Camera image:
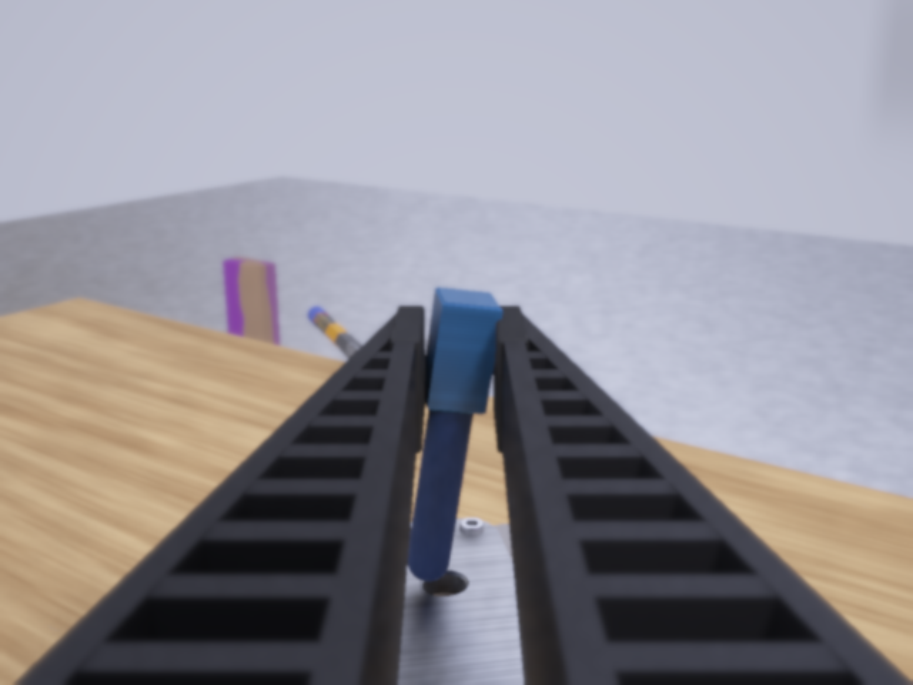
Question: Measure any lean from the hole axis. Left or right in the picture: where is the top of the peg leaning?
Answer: Right
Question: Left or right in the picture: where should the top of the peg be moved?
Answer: Left
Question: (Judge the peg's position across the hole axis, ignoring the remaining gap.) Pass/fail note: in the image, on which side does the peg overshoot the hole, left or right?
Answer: Left
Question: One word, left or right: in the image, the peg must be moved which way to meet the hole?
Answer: right
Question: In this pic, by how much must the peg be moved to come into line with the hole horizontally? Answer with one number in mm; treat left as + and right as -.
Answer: -3.6 mm
